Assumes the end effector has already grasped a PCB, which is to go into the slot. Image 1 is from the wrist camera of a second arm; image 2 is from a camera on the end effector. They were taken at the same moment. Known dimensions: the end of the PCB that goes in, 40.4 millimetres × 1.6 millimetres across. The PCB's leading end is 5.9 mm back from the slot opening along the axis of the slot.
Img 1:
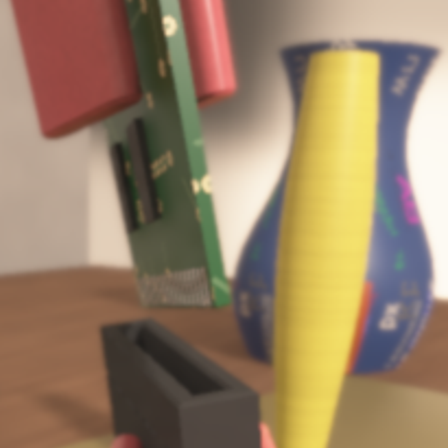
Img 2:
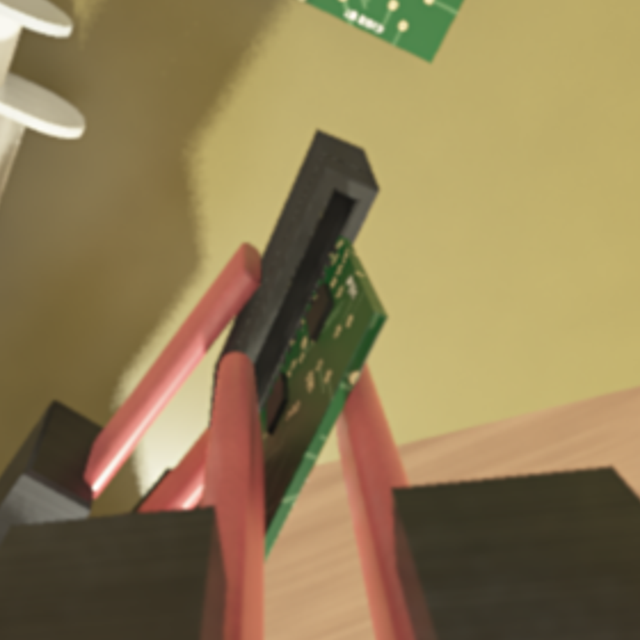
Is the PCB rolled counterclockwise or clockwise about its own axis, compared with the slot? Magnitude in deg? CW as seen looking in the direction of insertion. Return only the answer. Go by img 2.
1° clockwise
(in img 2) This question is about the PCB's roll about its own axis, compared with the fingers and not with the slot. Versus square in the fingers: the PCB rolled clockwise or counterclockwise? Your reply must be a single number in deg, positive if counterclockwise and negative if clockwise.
-30
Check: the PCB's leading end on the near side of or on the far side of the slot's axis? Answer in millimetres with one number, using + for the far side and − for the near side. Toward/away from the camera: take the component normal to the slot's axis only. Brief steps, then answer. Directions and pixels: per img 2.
Img 2: leading end at (288,360), slot at (286,321)
Img 1: leading end at (177,306), slot at (163,351)
Let g be the gap along the axis, d the offset away from img 2's camera, and s the offset to the right in img 2
s ≈ -0.2 mm
In img 2 it looks 6.0 mm out along the axis: 0.42 g + 0.91 d = 6.0
In img 1 it looks 5.0 mm out along the axis: 0.97 g - 0.17 d + 0.14 s = 5.0
Solving: g = 5.9 mm, d = 3.9 mm
=> 3.9
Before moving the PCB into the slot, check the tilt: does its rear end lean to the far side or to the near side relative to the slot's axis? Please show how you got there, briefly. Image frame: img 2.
Leading end at (288,360)
30 mm back along its center line: (294,437)
If it were straight, that would be at (294,472)
The difference has a component of 33.0 px to the near side
At about 6.73 px/mm, that's 33.0 / 6.73 = 4.9 mm
Its rear end leans asin(4.9 / 30) = 9° that way, so its leading end points to the far side
=> Near side
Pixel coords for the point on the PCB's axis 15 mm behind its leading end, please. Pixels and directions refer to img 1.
(151,175)
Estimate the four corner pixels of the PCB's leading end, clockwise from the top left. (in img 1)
(141,307), (151,305), (231,304), (216,308)
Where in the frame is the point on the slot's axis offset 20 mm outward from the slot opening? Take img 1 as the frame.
(145,182)
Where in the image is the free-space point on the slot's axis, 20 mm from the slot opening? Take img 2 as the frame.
(290,383)
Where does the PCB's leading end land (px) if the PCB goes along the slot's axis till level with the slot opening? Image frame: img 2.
(287,343)
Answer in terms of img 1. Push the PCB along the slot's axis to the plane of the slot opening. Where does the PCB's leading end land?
(182,354)
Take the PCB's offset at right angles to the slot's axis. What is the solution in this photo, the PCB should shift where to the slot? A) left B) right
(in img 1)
A
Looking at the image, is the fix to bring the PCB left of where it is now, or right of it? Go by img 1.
The fix is to bring it left.
